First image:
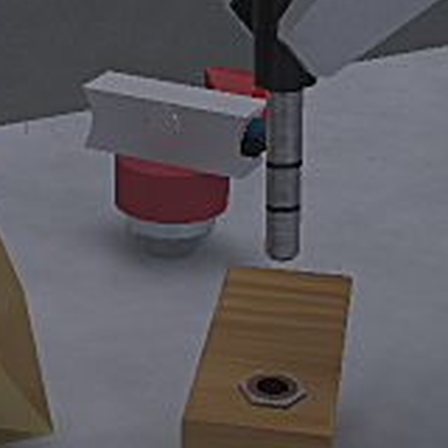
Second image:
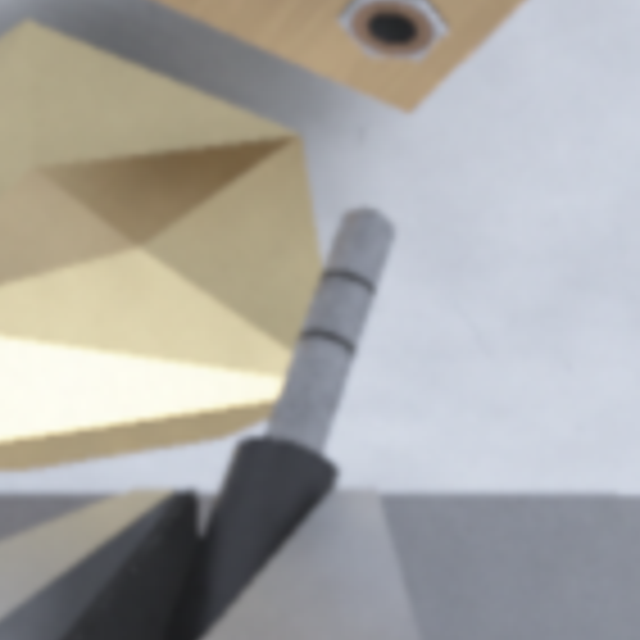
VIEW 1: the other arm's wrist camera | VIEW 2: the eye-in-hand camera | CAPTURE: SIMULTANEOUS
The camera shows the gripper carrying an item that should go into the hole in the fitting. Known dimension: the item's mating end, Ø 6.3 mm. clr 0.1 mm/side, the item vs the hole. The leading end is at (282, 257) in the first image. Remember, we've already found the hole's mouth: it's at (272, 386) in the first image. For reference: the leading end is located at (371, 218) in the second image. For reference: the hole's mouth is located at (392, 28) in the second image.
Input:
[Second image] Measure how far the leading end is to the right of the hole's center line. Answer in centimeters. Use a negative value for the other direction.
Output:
0.1

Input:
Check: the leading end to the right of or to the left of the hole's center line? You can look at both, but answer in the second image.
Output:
right

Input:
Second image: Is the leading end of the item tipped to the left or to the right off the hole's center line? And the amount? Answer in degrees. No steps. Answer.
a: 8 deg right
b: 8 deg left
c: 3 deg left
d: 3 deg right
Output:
a

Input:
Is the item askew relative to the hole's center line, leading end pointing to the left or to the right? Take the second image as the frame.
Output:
right

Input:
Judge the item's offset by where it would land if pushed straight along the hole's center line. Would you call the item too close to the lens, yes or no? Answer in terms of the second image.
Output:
No

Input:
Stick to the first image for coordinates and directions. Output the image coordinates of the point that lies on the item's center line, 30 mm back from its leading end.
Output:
(285, 83)

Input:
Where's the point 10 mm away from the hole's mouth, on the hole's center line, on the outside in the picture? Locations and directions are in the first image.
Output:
(276, 341)

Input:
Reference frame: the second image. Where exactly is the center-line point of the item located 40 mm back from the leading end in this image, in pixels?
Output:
(254, 555)

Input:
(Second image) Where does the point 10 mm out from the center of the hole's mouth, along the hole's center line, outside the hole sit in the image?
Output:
(382, 90)

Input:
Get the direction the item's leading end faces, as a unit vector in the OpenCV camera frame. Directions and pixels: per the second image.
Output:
[0.18, -0.80, 0.58]

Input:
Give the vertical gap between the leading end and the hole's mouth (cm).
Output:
2.8 cm

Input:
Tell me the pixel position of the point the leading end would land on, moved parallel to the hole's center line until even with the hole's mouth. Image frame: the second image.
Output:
(401, 35)

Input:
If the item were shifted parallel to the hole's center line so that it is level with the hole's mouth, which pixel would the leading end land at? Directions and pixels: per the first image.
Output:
(269, 390)
